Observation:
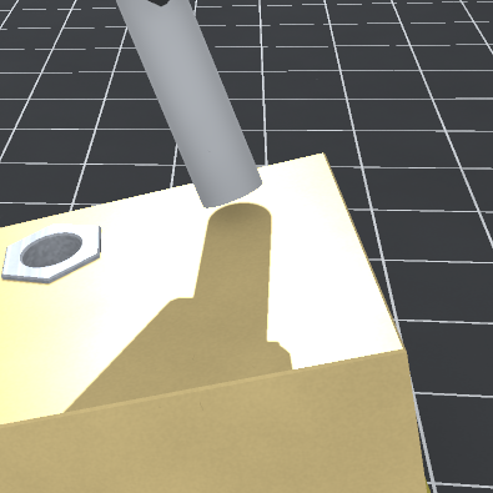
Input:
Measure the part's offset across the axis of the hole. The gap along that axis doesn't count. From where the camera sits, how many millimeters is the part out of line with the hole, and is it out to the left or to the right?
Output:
43 mm, to the right
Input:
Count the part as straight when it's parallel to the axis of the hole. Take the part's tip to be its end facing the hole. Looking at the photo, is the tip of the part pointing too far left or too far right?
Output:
It's pointing too far right.
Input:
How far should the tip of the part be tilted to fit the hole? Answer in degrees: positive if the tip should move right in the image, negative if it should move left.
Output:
-8.0°
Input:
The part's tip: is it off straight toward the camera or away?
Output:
Toward, by 15.8°.
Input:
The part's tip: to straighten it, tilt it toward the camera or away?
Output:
Away, by 15.8°.
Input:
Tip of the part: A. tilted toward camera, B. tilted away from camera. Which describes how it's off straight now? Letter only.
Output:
A
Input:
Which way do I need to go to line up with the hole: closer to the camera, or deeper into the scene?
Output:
Deeper into the scene.
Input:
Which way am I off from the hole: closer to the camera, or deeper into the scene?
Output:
Closer to the camera.
